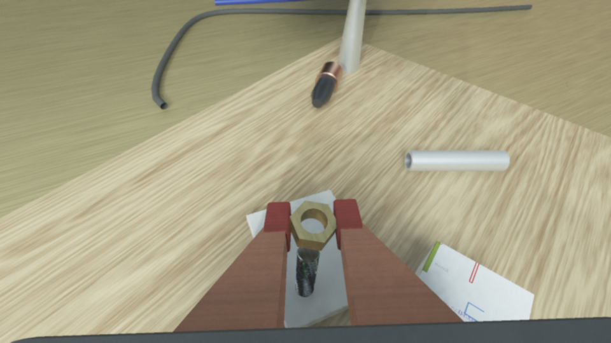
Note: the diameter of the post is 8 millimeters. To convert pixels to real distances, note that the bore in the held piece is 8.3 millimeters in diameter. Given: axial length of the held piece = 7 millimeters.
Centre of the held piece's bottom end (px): [311, 230]
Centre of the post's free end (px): [308, 251]
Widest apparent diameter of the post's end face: 23 px
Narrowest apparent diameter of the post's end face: 20 px
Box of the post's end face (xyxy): [297, 241, 319, 261]
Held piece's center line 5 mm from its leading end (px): [313, 223]
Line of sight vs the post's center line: 28°
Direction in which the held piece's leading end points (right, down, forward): [-0.10, 0.58, 0.81]
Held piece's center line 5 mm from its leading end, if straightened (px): [312, 221]
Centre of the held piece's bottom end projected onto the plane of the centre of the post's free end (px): [309, 247]
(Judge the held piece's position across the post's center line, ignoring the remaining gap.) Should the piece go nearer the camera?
Yes
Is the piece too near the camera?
No
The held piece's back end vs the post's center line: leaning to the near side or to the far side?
Near side
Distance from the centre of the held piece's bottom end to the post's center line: 2 mm
